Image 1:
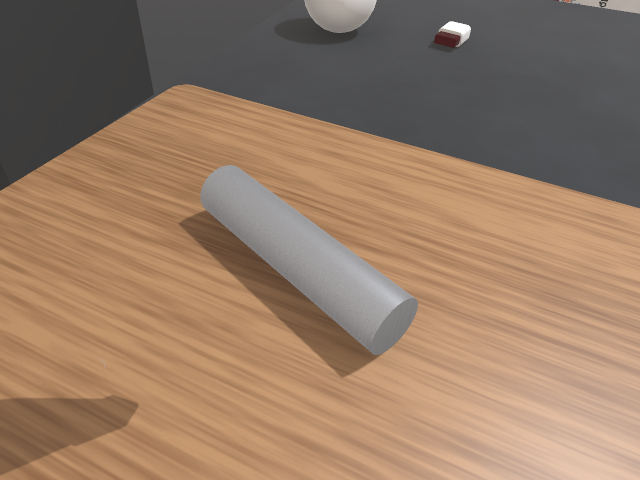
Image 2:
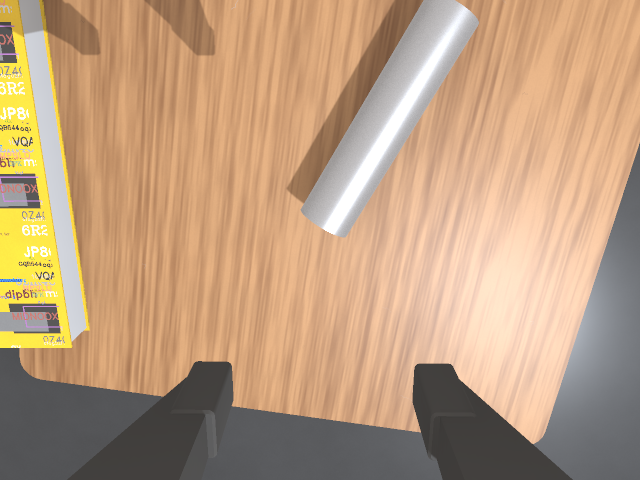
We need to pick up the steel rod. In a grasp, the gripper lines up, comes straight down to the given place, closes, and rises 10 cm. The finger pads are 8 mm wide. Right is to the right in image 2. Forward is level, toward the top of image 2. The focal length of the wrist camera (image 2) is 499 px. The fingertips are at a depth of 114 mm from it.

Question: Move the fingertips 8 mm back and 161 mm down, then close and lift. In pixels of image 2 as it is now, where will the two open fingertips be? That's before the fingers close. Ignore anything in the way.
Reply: (286, 232) and (361, 233)

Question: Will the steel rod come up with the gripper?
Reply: No

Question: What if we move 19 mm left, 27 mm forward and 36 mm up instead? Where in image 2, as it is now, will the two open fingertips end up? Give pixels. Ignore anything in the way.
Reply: (51, 350) and (334, 353)

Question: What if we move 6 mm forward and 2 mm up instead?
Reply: (230, 363) and (415, 365)

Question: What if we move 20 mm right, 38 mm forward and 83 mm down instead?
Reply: (321, 167) and (432, 168)

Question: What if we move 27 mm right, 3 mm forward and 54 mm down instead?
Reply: (343, 285) and (467, 286)
